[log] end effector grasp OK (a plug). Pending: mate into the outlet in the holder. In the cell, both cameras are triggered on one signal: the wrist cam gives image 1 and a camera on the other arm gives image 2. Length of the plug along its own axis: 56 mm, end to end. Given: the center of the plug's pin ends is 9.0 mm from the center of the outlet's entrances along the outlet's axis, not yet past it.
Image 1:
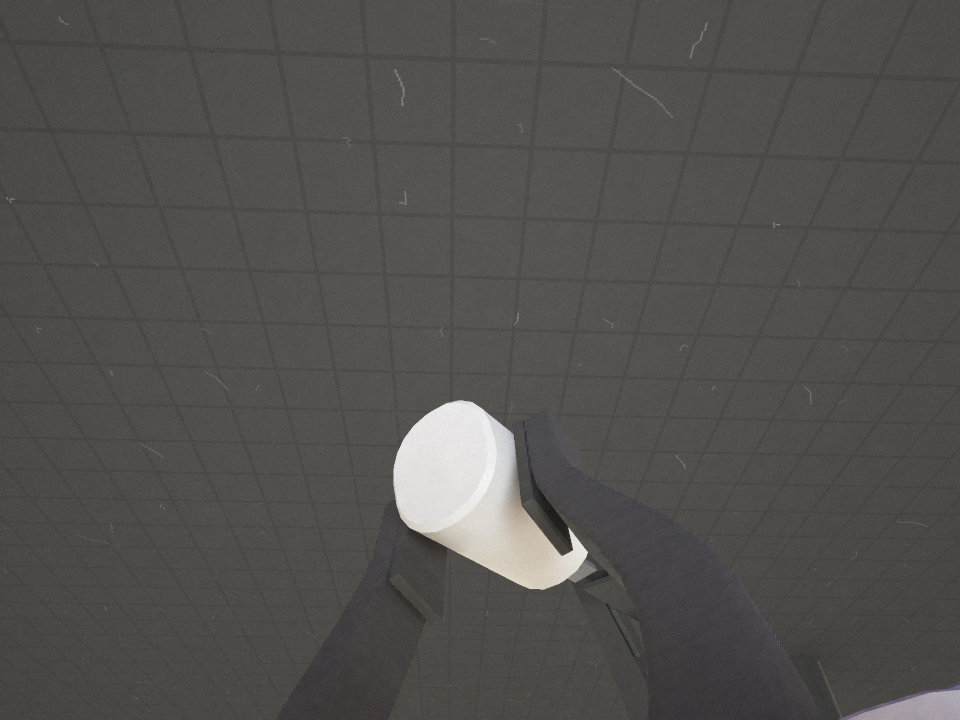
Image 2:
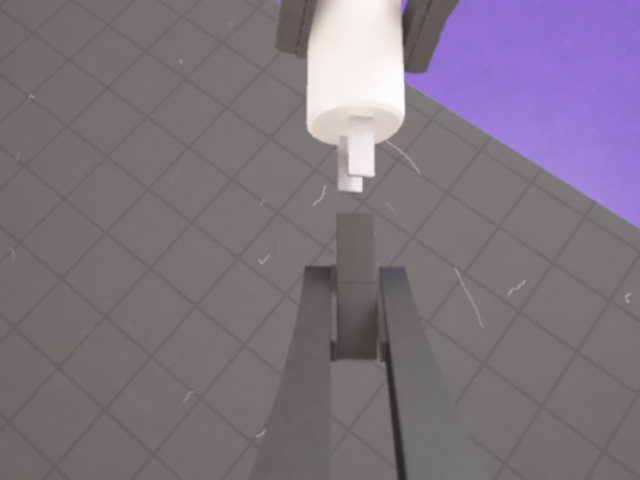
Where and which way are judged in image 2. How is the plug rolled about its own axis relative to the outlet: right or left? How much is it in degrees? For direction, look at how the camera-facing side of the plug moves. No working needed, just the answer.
10 deg right
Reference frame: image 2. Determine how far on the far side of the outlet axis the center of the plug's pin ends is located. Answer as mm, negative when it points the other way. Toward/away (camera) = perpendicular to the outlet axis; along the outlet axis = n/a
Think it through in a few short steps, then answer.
Image 2: leading end at [355, 185], outlet at [354, 222]
Image 1: leading end at [576, 551], outlet at [590, 552]
Let g be the gap along the axis, d the offset away from image 2's camera, and s the offset to the right in image 2
s ≈ 0.2 mm
In image 2 it looks 9.4 mm out along the axis: 0.96 g - 0.27 d = 9.4
In image 1 it looks 3.0 mm out along the axis: 0.52 g + 0.61 d - 0.6 s = 3.0
Solving: g = 9.1 mm, d = -2.6 mm
Answer: -2.6
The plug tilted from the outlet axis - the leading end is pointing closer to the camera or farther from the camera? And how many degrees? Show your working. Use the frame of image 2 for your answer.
Leading end at [355, 185]
50 mm back along its center line: [353, 10]
If it were straight, that would be at [353, 10]
The difference has a component of 0.0 px closer to the camera
At about 2.23 px/mm, that's 0.0 / 2.23 = 0.0 mm
Its back end leans asin(0.0 / 50) = 0° that way
Answer: 0 deg
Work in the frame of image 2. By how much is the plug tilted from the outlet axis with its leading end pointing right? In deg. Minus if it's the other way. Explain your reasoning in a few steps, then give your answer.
Leading end at [355, 185]
50 mm back along its center line: [353, 10]
If it were straight, that would be at [353, 10]
The difference has a component of 0.0 px right
At about 3.68 px/mm, that's 0.0 / 3.68 = 0.0 mm
Its back end leans asin(0.0 / 50) = 0° that way
Answer: 0
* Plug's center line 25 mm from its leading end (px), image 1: [523, 516]
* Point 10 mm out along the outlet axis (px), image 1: [572, 540]
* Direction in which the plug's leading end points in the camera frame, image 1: [0.58, 0.52, 0.63]
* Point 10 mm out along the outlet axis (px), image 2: [354, 185]
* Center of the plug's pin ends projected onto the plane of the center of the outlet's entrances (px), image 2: [355, 219]
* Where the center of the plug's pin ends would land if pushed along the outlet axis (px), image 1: [592, 561]
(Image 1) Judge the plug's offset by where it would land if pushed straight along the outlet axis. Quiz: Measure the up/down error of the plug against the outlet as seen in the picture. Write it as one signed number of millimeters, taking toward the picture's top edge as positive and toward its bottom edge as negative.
-1.7 mm
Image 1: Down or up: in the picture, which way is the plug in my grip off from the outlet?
down
